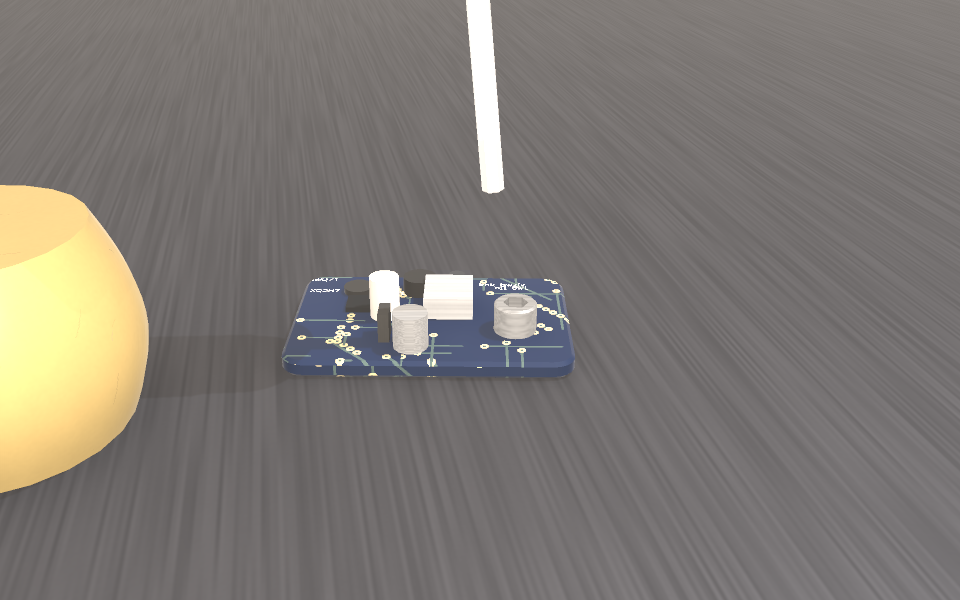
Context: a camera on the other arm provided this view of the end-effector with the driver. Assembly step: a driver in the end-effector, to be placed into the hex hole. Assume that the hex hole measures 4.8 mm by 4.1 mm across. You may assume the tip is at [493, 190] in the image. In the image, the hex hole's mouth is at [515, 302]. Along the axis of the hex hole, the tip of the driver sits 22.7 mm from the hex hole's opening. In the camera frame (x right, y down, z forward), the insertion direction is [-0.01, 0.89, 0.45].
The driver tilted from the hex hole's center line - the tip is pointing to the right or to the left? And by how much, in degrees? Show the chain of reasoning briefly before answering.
Tip at [493, 190]
30 mm back along its center line: [478, 13]
If it were straight, that would be at [496, 14]
The difference has a component of 18.0 px to the left
At about 6.17 px/mm, that's 18.0 / 6.17 = 2.9 mm
Its top leans asin(2.9 / 30) = 6° that way, so its tip points to the right
=> right, 6 degrees

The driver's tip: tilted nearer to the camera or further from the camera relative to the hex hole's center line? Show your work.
Tip at [493, 190]
30 mm back along its center line: [478, 13]
If it were straight, that would be at [496, 14]
The difference has a component of 2.4 px further from the camera
At about 1.15 px/mm, that's 2.4 / 1.15 = 2.1 mm
Its top leans asin(2.1 / 30) = 4° that way, so its tip points nearer to the camera
=> nearer

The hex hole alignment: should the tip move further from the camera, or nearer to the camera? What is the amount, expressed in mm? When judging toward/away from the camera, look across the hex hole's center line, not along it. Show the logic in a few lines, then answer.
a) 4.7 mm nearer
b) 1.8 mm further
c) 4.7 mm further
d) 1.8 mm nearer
Tip at [493, 190], hex hole at [515, 302]
Gap along the axis ≈ 22.7 mm
Pushed straight in, it lands at [491, 305]
Its miss has a component of 4.3 px nearer to the camera
Scale that way ≈ 2.44 px/mm
Offset = 4.3 / 2.44 = 1.8 mm
=> b

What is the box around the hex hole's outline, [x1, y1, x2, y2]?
[503, 297, 527, 307]

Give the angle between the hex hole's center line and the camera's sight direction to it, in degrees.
63 degrees
